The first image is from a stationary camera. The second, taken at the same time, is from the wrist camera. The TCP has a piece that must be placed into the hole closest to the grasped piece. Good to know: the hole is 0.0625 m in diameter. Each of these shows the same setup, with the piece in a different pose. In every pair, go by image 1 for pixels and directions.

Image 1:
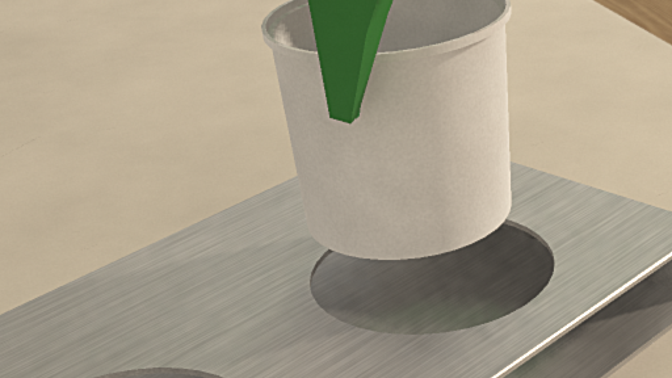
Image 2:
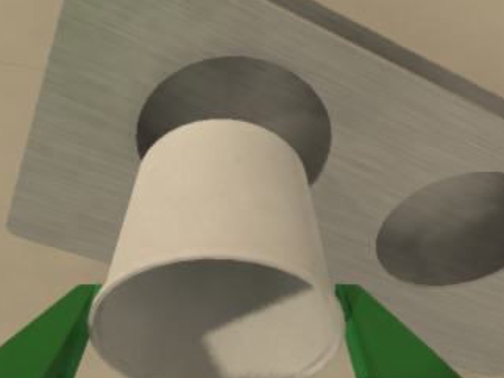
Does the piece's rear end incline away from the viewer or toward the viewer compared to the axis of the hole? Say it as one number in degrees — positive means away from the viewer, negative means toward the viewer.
0
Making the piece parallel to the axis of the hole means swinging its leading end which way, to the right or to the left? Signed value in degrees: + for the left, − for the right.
0
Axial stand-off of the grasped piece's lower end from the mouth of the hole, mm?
14.5 mm

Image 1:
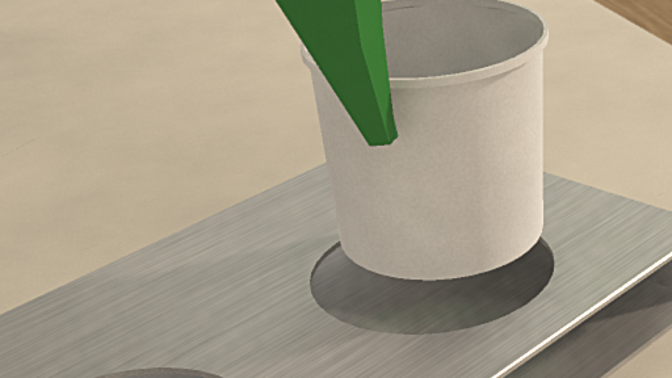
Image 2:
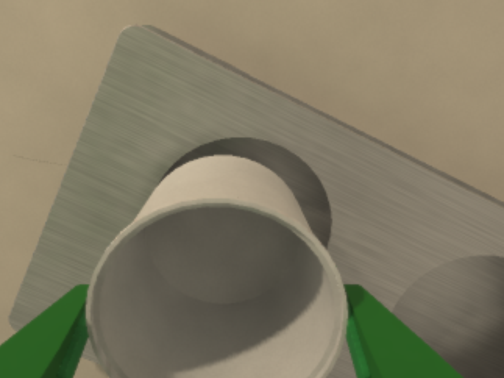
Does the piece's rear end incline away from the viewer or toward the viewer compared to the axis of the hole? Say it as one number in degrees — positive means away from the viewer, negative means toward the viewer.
-1
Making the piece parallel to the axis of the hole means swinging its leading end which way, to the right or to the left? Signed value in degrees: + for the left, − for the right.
0
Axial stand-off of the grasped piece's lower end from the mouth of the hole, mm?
8.8 mm

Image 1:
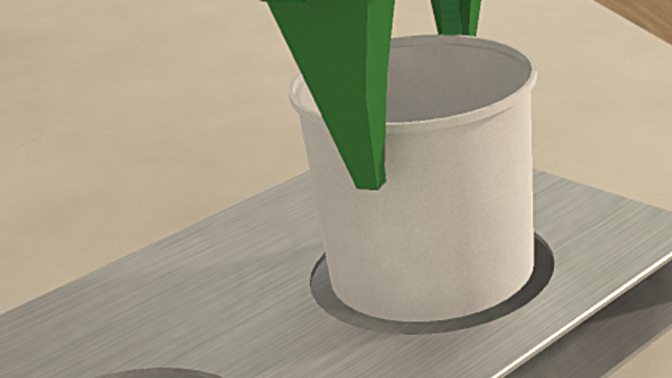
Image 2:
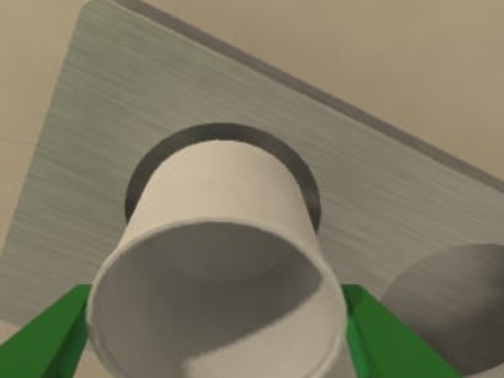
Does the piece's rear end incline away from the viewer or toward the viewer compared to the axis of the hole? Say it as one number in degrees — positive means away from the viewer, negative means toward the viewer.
0
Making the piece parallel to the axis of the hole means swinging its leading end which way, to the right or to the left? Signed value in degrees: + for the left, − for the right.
0
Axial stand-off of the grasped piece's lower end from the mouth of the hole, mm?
0.1 mm

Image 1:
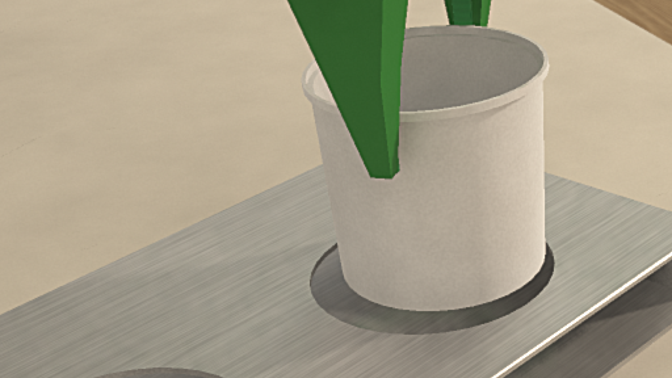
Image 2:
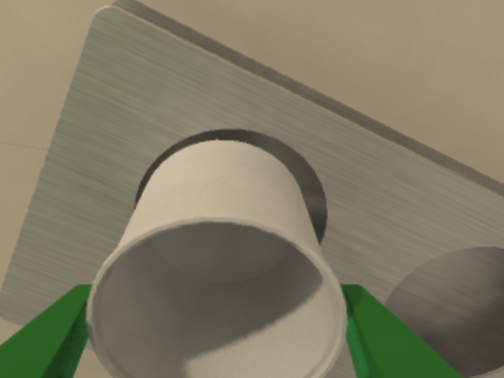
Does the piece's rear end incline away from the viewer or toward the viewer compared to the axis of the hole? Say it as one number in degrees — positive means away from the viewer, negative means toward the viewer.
0
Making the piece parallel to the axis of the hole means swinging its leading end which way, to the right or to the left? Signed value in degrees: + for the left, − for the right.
0
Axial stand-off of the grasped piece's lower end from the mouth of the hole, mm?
1.9 mm

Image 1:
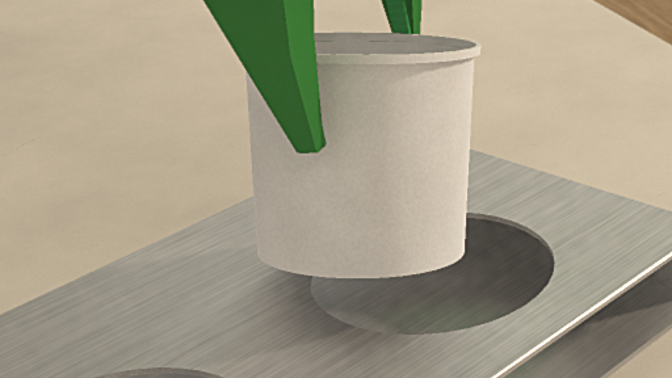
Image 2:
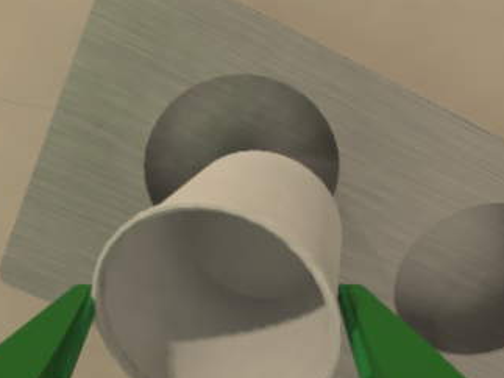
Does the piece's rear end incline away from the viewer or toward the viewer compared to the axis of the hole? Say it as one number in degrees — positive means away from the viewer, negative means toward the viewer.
13
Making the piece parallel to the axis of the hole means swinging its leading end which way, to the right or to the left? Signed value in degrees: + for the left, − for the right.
-6
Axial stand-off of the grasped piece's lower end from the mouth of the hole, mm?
6.8 mm
